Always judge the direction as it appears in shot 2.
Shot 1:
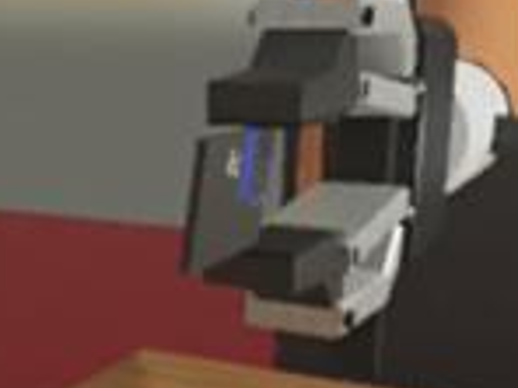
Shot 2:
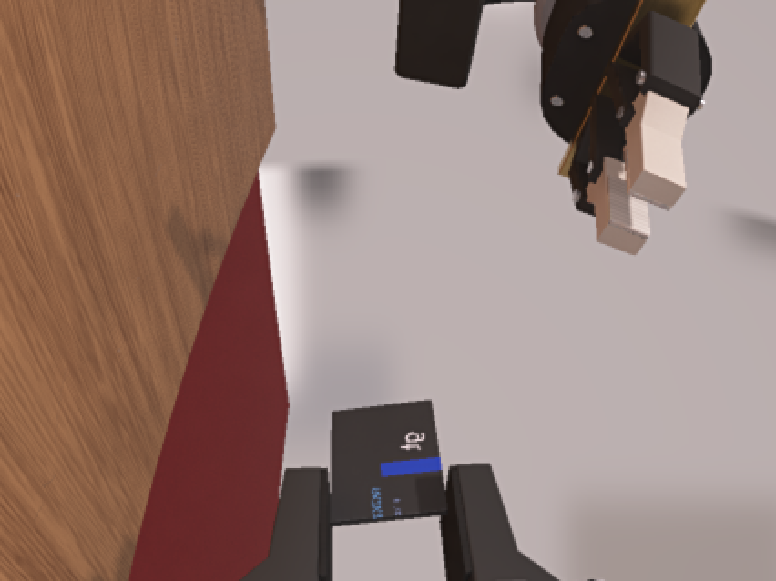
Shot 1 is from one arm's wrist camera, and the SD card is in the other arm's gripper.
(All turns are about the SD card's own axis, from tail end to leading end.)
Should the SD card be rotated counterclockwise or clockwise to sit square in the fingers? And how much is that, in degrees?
clockwise, 8.0°
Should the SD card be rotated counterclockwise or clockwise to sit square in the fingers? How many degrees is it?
clockwise, 8.0°
